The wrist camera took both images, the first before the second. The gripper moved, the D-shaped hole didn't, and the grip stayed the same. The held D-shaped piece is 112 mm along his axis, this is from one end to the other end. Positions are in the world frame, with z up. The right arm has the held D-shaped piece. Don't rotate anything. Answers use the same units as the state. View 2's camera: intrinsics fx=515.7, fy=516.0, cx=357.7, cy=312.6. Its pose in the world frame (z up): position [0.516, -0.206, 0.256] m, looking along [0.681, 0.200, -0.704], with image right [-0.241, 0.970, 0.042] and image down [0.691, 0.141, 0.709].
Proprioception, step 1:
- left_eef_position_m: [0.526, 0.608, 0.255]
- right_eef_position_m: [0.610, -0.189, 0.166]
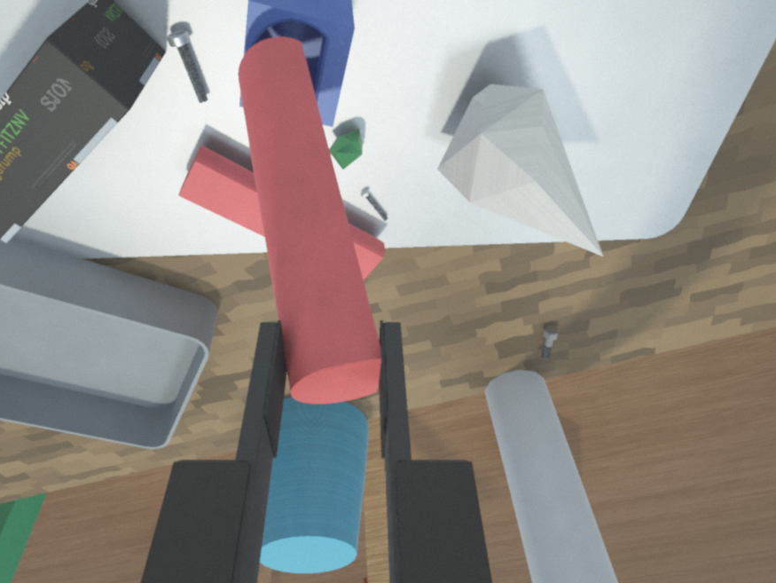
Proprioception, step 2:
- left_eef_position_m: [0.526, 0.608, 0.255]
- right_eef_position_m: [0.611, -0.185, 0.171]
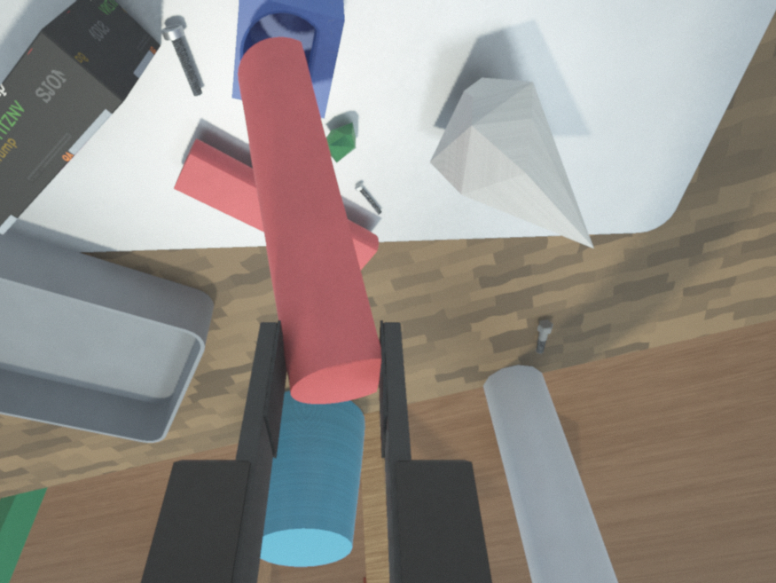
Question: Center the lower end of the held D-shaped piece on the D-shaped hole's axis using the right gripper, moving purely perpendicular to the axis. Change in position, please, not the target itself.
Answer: [0.000, 0.001, 0.000]
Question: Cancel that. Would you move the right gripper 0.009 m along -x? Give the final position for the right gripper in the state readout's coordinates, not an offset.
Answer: [0.602, -0.185, 0.171]
